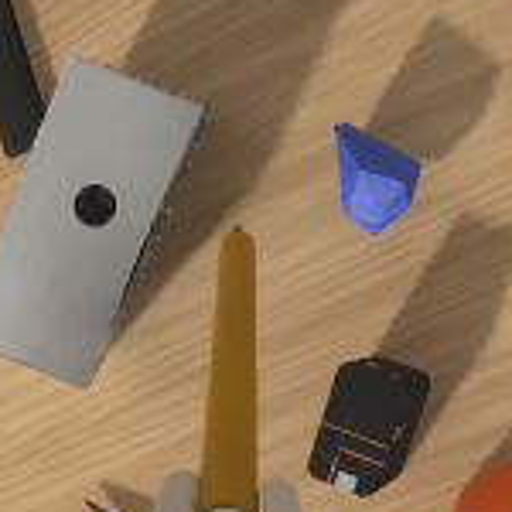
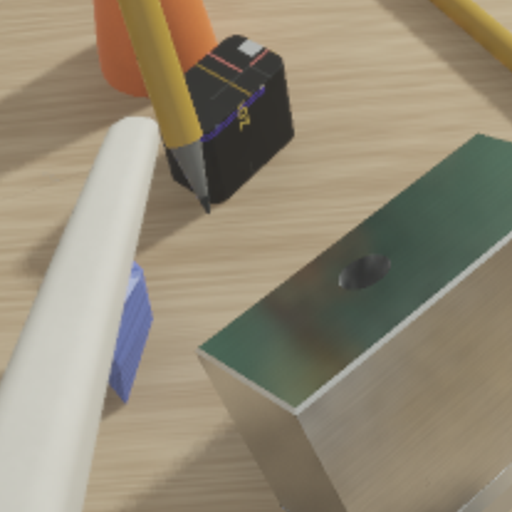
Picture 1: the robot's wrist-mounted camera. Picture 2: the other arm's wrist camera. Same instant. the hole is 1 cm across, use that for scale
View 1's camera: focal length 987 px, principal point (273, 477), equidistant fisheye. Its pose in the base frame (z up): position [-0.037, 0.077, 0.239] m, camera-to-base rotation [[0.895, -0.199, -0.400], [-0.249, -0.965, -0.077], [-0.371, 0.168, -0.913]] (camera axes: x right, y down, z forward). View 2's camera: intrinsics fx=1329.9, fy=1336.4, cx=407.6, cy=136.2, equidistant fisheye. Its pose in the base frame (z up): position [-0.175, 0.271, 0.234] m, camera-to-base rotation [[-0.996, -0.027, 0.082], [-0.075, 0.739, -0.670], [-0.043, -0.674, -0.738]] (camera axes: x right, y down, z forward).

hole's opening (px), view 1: (95, 205)
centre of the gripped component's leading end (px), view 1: (238, 225)
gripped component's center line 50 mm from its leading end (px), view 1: (234, 309)
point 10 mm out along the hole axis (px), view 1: (87, 210)
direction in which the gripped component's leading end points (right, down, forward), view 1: [-0.02, -0.52, 0.85]
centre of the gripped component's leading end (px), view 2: (208, 213)
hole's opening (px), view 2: (364, 272)
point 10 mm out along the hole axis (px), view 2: (344, 227)
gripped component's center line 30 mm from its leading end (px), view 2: (160, 67)
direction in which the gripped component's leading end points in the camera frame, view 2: [0.26, 0.91, 0.32]
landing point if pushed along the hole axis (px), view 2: (231, 259)
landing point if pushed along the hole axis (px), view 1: (239, 219)
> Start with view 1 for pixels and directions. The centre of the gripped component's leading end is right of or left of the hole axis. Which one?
right
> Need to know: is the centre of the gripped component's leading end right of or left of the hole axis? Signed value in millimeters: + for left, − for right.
-33.1
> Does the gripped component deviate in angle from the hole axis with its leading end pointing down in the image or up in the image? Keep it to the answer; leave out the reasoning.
up
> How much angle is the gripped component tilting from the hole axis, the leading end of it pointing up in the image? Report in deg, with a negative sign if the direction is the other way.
10
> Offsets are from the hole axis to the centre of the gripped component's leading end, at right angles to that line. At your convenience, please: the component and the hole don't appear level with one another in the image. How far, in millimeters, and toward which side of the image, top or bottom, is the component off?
Toward the bottom, 4.0 mm
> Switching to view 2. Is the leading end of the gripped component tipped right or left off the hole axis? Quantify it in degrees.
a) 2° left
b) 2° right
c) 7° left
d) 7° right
c
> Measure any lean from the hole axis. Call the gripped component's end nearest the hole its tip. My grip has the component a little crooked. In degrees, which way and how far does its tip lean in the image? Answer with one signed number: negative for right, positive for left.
7°
